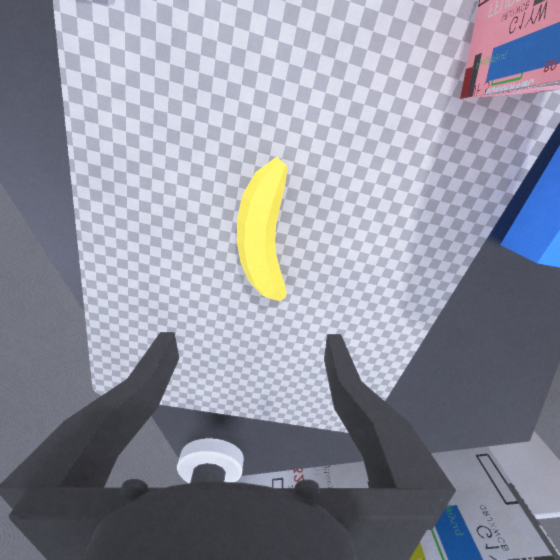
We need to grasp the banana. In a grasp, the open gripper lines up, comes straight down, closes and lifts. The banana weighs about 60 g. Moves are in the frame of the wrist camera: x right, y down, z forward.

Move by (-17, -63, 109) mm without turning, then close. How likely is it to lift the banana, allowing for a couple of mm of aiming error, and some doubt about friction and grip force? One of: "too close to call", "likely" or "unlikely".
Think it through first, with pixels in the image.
Open fingertips: (205, 239) and (284, 240)
Their height above the table: 11 mm
Way in: clear.
The fingers overlap it by 16 mm from their tips.
Width at the pads: 32 mm
Once gripped, the pads press on it head-on.
Weight: about 60 g
Center of mass: (261, 240), 5 mm horizontally from the middle of where it's gripped
The pads can hold that.
Answer: likely
